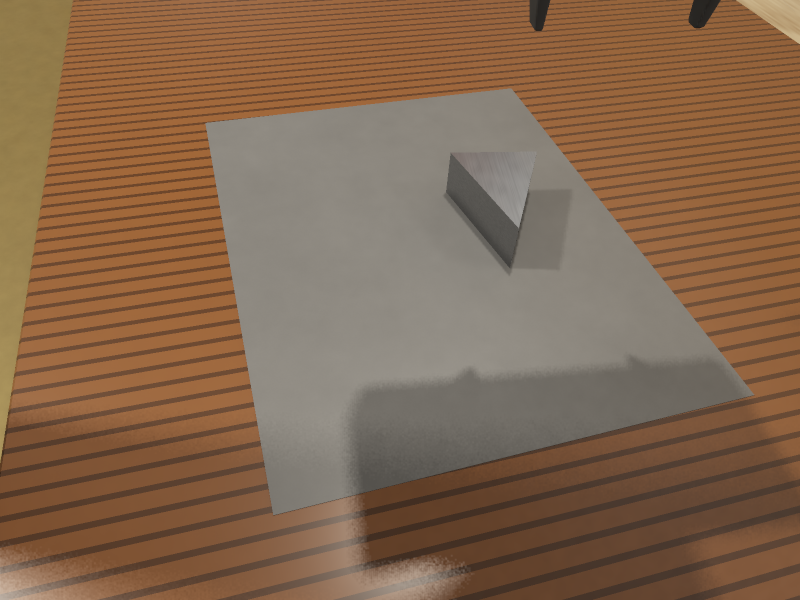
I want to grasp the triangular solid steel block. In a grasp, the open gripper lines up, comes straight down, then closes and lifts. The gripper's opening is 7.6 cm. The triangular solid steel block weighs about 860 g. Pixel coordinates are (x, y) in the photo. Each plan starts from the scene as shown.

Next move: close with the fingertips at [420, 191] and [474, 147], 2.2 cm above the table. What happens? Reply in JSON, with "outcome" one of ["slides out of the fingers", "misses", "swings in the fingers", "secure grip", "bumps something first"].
{"outcome": "slides out of the fingers"}

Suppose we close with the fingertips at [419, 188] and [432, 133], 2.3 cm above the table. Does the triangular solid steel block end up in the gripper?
No
